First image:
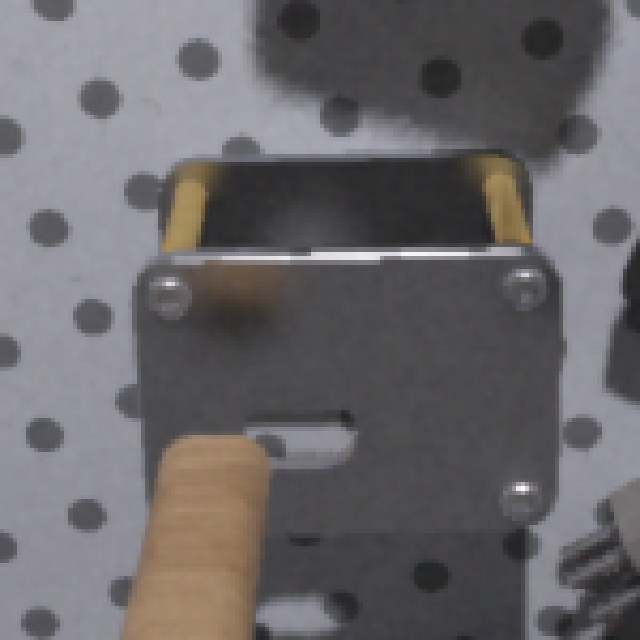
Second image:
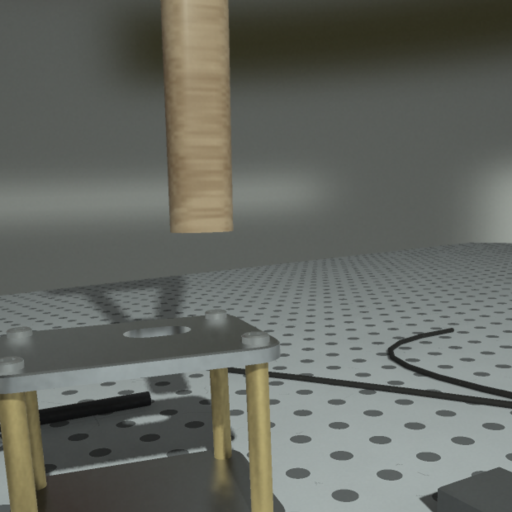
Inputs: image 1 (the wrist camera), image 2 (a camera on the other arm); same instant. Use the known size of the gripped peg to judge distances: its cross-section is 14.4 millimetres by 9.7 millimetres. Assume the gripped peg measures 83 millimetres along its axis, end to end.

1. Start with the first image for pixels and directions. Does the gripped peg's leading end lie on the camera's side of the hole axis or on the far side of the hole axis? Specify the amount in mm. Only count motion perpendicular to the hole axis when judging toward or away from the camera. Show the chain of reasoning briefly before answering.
The first image: leading end at [215, 468], hole at [300, 434]
The second image: leading end at [201, 231], hole at [157, 331]
Let g be the gap along the axis, d the offset away from the first image's camera, and s the offset to the right in the first image
s ≈ -11.3 mm
In the first image it looks 4.8 mm out along the axis: 0.48 g + 0.88 d + 0.04 s = 4.8
In the second image it looks 22.0 mm out along the axis: 0.98 g + 0.19 d - 0.01 s = 22.0
Solving: g = 23.7 mm, d = -6.9 mm
So: Camera's side, 6.9 mm
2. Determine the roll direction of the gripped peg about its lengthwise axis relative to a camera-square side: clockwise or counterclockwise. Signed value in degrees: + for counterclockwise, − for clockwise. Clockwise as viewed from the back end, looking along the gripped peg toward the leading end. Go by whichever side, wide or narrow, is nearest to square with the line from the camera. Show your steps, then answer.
Across its leading end, its midline runs from [161, 469] to [270, 467]
Square to the camera, that would run from [161, 459] to [269, 477]
So it's rolled about 11° counterclockwise
So: +11
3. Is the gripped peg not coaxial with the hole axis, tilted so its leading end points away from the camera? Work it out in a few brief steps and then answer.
Leading end at [215, 468]
30 mm back along its center line: [194, 593]
If it were straight, that would be at [199, 600]
The difference has a component of 6.4 px towards the camera
At about 7.46 px/mm, that's 6.4 / 7.46 = 0.9 mm
Its back end leans asin(0.9 / 30) = 2° that way, so its leading end points away from the camera
So: Yes
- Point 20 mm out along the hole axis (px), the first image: [298, 506]
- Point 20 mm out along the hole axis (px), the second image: [151, 248]
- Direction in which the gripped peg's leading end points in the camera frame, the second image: [0.02, 0.98, 0.20]
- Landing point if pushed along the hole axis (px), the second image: [207, 333]
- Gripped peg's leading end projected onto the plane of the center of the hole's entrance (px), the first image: [225, 385]
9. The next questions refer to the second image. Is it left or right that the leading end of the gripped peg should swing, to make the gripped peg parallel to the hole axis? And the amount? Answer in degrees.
Right, 1 degree
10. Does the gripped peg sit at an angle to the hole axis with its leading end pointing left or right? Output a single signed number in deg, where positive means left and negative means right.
+1
